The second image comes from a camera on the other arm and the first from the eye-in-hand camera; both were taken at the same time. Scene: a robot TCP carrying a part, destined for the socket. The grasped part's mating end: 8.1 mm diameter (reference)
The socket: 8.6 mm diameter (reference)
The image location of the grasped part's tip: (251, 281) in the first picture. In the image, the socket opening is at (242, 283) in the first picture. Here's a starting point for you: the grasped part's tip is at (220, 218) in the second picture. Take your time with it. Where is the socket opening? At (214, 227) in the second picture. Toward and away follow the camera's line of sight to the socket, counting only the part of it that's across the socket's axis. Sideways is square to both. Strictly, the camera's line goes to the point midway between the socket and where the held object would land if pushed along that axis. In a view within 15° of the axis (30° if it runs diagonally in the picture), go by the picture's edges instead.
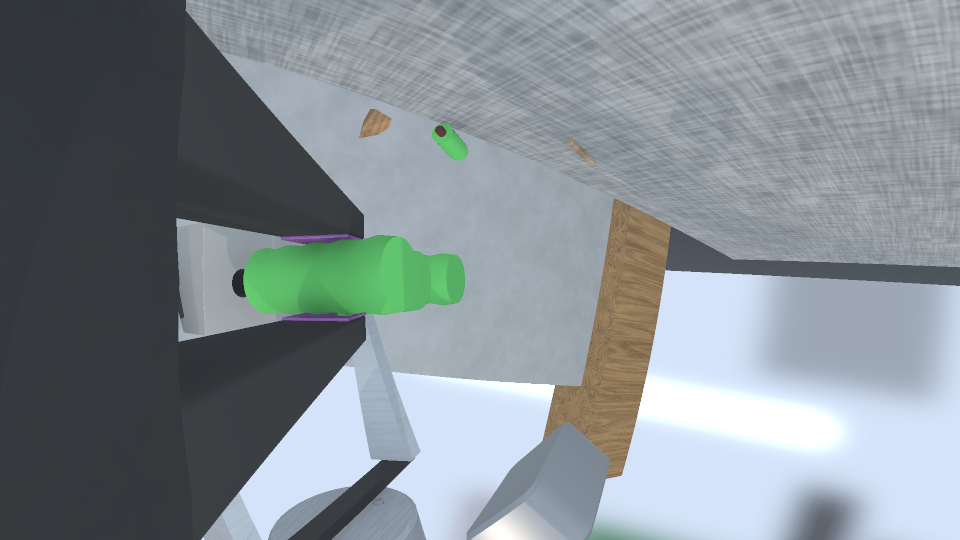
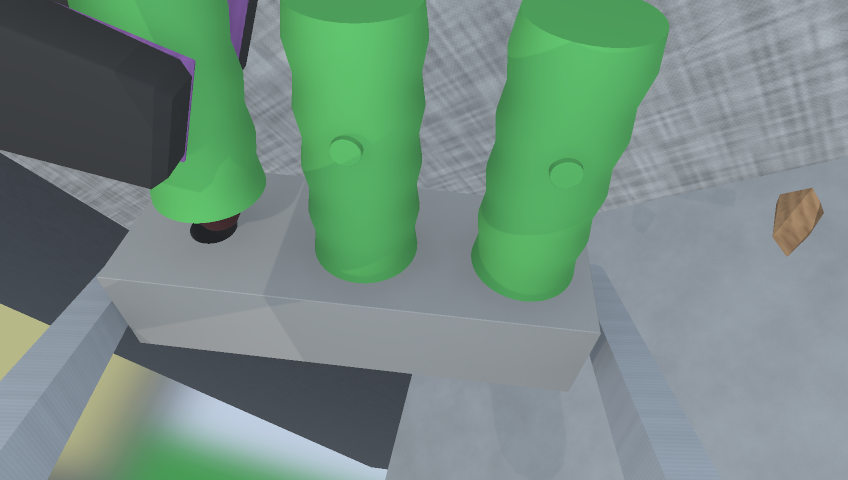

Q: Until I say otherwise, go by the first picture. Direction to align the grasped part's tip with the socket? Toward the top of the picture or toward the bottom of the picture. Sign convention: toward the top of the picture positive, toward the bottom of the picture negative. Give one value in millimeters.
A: -0.3
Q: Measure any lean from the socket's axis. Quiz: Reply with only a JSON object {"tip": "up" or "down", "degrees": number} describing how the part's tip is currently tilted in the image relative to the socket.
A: {"tip": "down", "degrees": 2}
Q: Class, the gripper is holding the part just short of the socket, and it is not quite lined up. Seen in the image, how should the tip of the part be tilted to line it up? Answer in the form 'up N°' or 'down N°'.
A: up 2°
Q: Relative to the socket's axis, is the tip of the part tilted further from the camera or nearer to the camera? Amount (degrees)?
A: 0°
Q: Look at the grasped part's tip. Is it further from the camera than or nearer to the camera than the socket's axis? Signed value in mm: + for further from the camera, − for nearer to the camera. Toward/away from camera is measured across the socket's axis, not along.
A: 1.7
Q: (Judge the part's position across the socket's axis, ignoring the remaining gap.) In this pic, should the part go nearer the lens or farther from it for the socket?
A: Nearer
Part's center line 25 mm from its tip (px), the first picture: (310, 278)
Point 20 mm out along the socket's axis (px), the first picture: (287, 282)
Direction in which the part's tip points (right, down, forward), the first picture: [-0.94, 0.05, 0.34]
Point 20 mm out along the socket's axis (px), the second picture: (182, 139)
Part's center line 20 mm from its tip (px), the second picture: (190, 126)
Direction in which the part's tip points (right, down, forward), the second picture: [-0.05, 0.70, 0.71]
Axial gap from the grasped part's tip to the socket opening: 2.1 mm
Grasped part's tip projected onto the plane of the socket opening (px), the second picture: (223, 226)
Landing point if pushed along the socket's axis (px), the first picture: (246, 282)
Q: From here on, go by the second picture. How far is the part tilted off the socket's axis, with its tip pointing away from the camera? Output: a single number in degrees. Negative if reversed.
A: -1
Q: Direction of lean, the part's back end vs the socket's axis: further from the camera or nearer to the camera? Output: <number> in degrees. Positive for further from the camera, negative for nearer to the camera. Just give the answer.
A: 1
